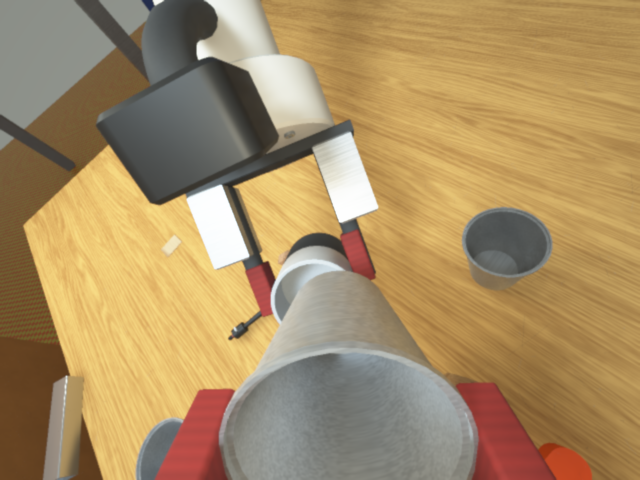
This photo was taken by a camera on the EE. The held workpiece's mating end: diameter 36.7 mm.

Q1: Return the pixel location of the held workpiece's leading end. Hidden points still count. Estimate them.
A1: (339, 314)
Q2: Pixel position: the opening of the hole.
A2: (315, 302)
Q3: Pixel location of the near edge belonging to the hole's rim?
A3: (315, 263)
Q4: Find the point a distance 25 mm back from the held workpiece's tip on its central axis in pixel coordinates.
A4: (341, 358)
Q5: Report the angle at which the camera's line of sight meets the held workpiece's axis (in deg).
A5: 31.4
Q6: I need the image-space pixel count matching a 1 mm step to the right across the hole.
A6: 2.1
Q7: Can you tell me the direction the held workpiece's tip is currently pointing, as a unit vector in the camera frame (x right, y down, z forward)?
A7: [0.03, -0.30, 0.95]
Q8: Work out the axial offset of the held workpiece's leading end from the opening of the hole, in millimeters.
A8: 24.8
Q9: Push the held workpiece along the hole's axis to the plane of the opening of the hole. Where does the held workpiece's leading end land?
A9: (337, 288)
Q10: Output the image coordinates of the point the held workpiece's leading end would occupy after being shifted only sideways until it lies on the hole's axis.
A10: (312, 330)
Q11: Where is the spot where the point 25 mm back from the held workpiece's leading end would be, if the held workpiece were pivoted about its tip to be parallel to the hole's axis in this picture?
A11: (341, 354)
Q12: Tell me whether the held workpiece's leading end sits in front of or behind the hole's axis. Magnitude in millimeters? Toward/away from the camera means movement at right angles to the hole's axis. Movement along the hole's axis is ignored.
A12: 7.5 mm in front
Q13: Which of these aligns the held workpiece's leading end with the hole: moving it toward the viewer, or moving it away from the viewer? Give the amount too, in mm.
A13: 7.5 mm away
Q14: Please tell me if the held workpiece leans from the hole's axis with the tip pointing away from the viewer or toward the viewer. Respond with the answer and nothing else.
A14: Toward
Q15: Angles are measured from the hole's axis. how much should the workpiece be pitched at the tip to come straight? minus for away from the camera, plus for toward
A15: -3.0°
